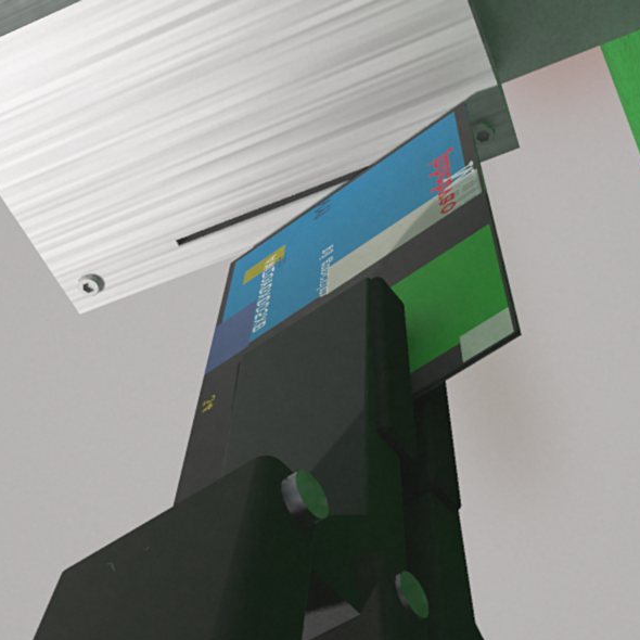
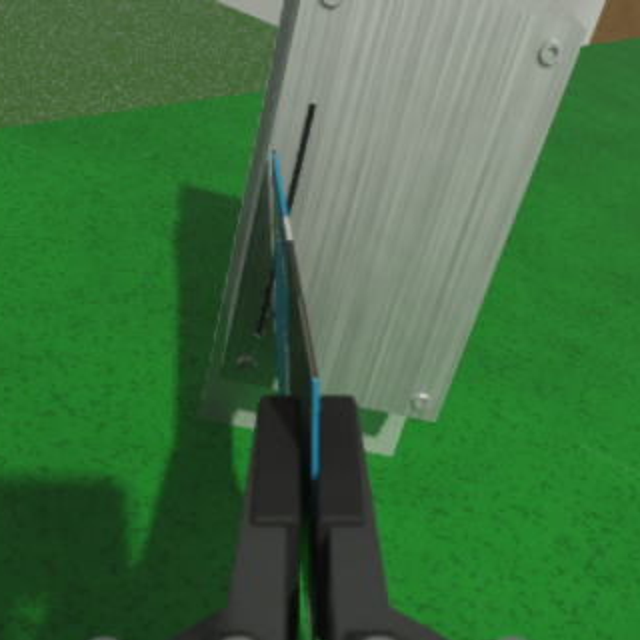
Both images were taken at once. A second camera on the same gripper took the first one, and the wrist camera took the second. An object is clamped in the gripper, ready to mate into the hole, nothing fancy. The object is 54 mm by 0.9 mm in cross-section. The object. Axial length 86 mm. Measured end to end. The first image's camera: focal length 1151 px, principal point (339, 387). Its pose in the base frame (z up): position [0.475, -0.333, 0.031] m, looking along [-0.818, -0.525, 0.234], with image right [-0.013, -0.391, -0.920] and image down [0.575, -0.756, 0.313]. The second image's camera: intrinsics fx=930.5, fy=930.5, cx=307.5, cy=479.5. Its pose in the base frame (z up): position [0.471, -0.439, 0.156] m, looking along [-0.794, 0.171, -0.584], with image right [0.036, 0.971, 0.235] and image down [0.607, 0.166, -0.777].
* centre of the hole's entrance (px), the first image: (304, 194)
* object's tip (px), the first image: (343, 186)
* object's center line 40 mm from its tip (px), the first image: (339, 281)
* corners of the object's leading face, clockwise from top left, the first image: (236, 258), (457, 105), (460, 109), (239, 262)
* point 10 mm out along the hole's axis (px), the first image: (303, 219)
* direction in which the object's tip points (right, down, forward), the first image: [0.02, -0.52, 0.85]
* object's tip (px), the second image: (276, 270)
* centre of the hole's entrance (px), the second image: (283, 229)
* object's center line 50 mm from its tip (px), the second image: (294, 396)
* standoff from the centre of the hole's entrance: 3.7 mm
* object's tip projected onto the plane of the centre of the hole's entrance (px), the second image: (276, 263)
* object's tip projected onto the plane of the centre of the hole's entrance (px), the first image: (343, 177)
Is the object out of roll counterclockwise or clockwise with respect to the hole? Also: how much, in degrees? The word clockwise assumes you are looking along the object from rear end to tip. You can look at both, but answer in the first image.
counterclockwise, 14 deg
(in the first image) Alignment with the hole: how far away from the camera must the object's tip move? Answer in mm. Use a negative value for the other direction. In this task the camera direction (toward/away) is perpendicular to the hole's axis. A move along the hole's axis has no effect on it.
3.7
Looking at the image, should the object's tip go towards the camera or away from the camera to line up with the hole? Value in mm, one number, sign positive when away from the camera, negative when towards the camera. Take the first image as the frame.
3.7
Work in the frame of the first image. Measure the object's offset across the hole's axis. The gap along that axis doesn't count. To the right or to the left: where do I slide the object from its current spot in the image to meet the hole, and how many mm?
To the left, 7.4 mm
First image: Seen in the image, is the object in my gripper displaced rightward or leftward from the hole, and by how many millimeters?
Rightward, 7.4 mm
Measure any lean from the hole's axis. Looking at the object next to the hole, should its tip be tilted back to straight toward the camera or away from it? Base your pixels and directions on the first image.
Its tip should be tilted back toward the camera.
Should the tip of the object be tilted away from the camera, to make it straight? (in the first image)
No
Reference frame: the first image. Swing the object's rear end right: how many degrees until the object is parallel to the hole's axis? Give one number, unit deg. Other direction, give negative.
1
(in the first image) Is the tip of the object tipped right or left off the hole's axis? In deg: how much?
right, 1 deg
